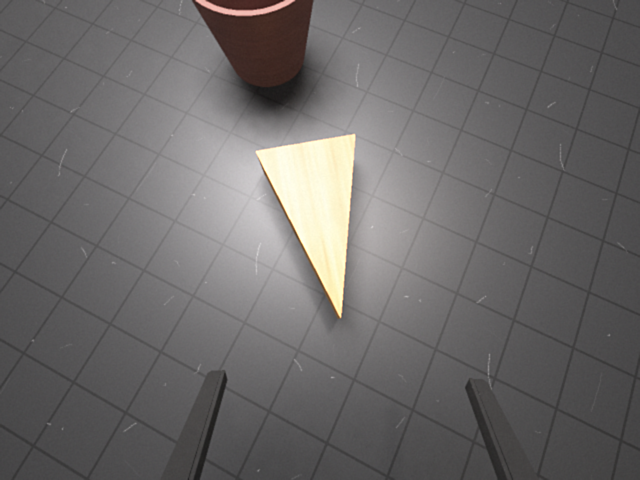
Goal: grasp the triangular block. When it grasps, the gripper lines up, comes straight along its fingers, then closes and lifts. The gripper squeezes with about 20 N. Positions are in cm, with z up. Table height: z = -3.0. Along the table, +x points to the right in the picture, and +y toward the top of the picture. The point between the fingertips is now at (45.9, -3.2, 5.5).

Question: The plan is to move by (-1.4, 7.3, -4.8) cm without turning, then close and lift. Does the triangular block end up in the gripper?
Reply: No.

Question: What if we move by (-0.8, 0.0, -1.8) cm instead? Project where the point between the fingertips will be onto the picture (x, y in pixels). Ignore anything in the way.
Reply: (324, 371)

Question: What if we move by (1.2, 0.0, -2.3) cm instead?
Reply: (370, 370)
